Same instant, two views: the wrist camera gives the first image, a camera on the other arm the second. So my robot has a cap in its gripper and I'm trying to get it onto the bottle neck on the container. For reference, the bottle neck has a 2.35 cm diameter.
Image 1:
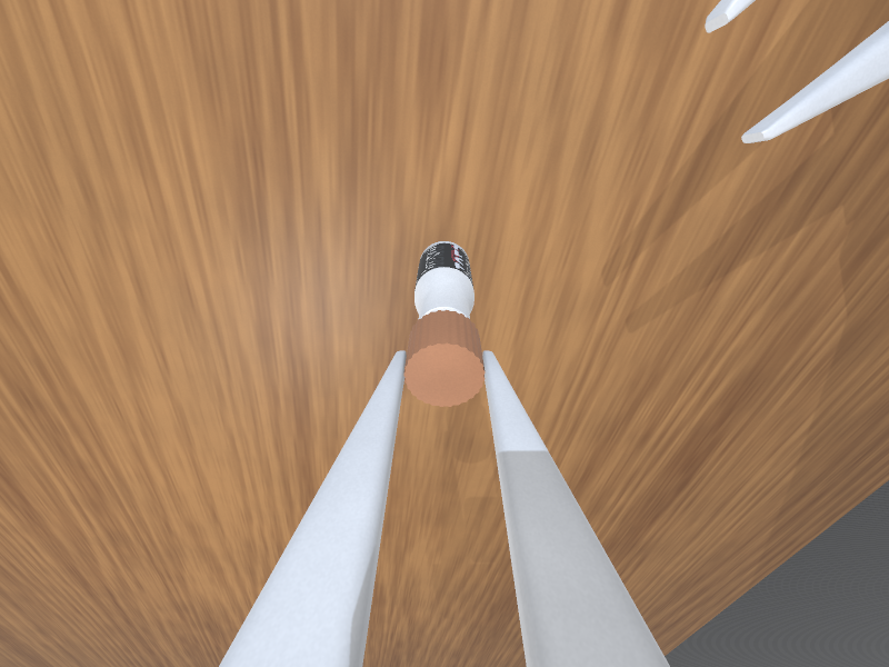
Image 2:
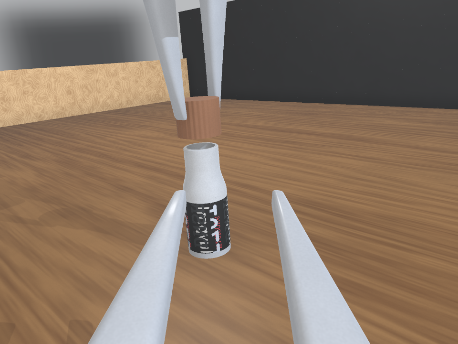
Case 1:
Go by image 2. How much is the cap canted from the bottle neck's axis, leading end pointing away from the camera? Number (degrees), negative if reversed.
0.0
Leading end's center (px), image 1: [444, 340]
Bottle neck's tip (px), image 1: [444, 331]
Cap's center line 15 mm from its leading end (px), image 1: [444, 362]
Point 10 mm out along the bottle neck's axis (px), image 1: [444, 343]
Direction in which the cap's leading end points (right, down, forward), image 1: [0.00, -0.53, 0.85]
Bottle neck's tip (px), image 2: [200, 146]
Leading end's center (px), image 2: [199, 134]
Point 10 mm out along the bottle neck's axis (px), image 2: [199, 131]
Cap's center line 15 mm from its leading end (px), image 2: [197, 112]
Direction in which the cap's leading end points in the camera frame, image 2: [0.07, 0.95, 0.29]
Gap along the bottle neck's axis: 8 mm
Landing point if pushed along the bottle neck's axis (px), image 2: [200, 146]
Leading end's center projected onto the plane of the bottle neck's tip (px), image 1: [444, 330]
